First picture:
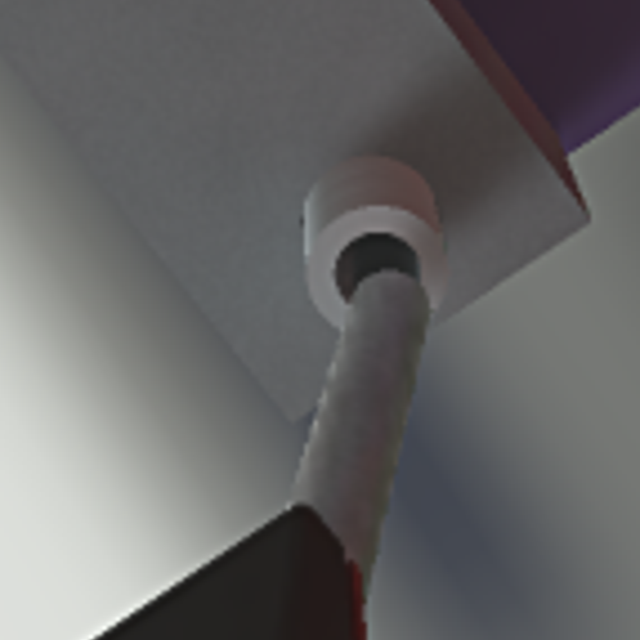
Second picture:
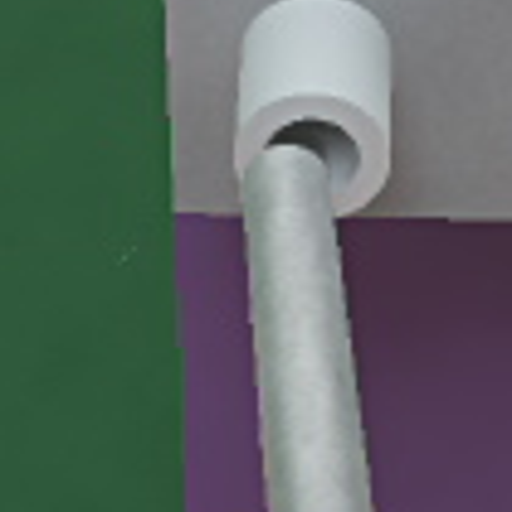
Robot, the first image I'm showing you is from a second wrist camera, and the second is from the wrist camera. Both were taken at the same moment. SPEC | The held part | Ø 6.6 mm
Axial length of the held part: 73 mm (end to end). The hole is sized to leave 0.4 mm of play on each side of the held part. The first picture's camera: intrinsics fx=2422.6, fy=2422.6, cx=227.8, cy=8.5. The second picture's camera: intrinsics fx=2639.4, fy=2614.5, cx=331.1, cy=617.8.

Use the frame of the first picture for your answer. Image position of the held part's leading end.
[391, 308]

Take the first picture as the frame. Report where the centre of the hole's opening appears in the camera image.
[377, 273]

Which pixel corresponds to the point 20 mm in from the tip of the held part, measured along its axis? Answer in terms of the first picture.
[363, 410]

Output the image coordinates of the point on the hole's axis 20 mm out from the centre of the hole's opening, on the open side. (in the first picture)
[391, 369]

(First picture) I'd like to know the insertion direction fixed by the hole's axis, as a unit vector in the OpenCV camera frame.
[0.01, -0.26, 0.97]

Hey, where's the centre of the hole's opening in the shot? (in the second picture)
[312, 158]

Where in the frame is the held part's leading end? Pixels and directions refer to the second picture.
[285, 183]

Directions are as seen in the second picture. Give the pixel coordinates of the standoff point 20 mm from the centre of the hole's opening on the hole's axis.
[304, 328]

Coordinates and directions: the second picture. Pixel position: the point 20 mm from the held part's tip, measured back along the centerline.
[300, 327]

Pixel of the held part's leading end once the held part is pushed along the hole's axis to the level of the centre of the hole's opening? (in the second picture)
[286, 155]

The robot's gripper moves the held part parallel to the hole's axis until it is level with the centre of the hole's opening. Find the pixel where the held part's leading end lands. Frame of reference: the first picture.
[388, 292]

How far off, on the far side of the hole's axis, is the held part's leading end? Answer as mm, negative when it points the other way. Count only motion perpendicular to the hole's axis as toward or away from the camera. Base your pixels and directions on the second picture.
-0.2

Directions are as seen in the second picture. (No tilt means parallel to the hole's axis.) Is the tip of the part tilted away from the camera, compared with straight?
Yes

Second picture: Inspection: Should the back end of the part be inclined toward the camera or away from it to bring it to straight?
The back end should be inclined 8° away from the camera.

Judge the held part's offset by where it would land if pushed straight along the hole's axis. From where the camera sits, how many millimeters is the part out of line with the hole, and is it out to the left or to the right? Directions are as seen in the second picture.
1.9 mm, to the left

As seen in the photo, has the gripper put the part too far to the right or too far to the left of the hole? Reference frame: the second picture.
It has put it too far to the left.

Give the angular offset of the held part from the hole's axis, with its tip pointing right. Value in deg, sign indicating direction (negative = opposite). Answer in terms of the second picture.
-5

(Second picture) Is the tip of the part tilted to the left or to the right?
The tip is tilted to the left.

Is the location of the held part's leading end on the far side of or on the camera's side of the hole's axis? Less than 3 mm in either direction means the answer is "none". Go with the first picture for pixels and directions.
none

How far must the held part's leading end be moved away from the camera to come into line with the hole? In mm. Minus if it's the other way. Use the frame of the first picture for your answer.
-1.8
